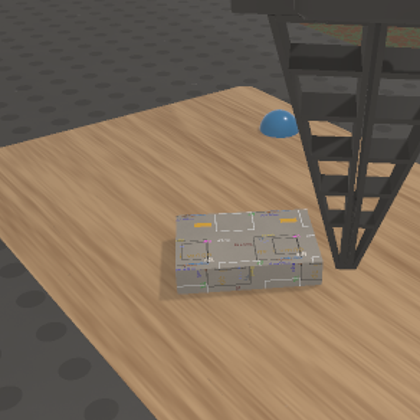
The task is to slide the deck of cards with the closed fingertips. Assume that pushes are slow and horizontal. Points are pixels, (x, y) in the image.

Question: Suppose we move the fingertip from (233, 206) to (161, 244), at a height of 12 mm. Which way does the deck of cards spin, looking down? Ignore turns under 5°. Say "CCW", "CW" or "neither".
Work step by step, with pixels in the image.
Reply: In the image, it goes mostly left.
The center of mass is at (246, 248).
The push's line passes above the center of mass.
Pushing left, above the center of mass, turns it counterclockwise.
Answer: CCW
